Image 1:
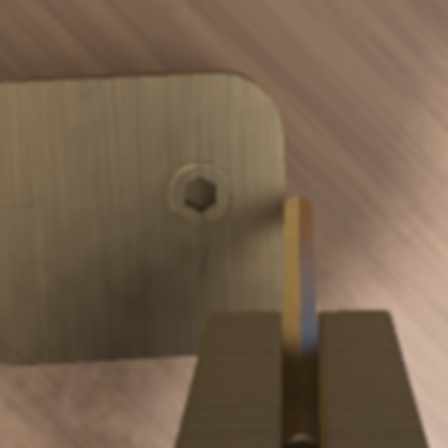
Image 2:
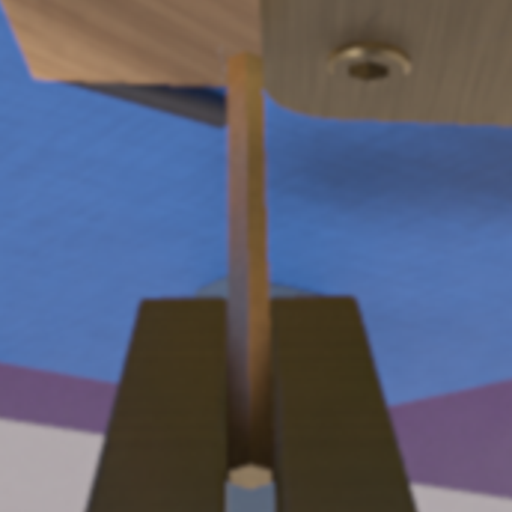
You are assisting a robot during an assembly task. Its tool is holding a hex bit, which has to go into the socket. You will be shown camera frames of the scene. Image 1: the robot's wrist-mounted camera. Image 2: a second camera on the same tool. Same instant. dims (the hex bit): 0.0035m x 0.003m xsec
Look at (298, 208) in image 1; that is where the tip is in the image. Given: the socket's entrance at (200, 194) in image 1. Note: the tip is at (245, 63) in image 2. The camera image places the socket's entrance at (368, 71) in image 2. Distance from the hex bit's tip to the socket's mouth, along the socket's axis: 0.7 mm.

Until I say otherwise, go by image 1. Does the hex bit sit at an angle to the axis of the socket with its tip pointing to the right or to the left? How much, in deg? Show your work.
Tip at (298, 208)
30 mm back along its center line: (300, 385)
If it were straight, that would be at (323, 270)
The difference has a component of 21.4 px to the left
At about 12.19 px/mm, that's 21.4 / 12.19 = 1.8 mm
Its tail end leans asin(1.8 / 30) = 3° that way, so its tip points to the right
=> Right, 3 degrees

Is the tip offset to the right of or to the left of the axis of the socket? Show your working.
Tip at (298, 208), socket at (200, 194)
Gap along the axis ≈ 0.7 mm
Pushed straight in, it lands at (298, 207)
Its miss has a component of 97.9 px to the right
Scale that way ≈ 9.09 px/mm
Offset = 97.9 / 9.09 = 10.8 mm
=> Right

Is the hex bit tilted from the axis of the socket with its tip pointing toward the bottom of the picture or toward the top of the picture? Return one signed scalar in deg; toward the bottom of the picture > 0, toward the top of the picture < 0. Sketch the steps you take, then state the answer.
Tip at (298, 208)
30 mm back along its center line: (300, 385)
If it were straight, that would be at (323, 270)
The difference has a component of 121.1 px toward the bottom of the picture
At about 11.96 px/mm, that's 121.1 / 11.96 = 10.1 mm
Its tail end leans asin(10.1 / 30) = 20° that way, so its tip points toward the top of the picture
=> -20

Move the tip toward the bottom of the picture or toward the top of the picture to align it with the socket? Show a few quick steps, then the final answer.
Tip at (298, 208), socket at (200, 194)
Gap along the axis ≈ 0.7 mm
Pushed straight in, it lands at (298, 207)
Its miss has a component of 13.9 px toward the bottom of the picture
Scale that way ≈ 8.96 px/mm
Offset = 13.9 / 8.96 = 1.6 mm
=> Up
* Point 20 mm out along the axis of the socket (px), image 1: (194, 228)
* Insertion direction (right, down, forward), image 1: [-0.06, -0.06, 1.00]
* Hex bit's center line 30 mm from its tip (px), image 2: (249, 367)
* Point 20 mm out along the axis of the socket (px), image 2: (366, 295)
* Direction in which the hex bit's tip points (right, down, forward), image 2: [-0.01, -0.68, 0.73]
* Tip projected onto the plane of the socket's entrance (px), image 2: (246, 56)

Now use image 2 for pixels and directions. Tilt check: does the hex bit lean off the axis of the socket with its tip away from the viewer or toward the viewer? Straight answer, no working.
Away

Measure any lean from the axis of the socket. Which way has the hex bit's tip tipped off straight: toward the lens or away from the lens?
Away from the lens, by 20°.
